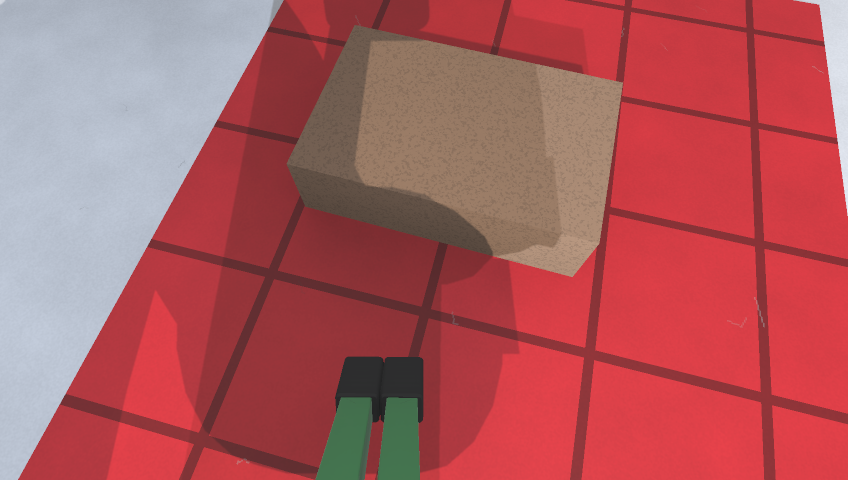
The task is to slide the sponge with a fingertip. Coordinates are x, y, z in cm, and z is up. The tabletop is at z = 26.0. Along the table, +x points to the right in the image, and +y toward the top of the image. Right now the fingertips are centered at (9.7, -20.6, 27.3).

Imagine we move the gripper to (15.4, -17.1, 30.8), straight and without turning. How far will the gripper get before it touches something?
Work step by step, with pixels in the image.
Path of the gripper's tip: (384, 369) to (621, 188)
Height above the table: 1.3 cm to 4.8 cm
Nothing is in the way.
Answer: All the way
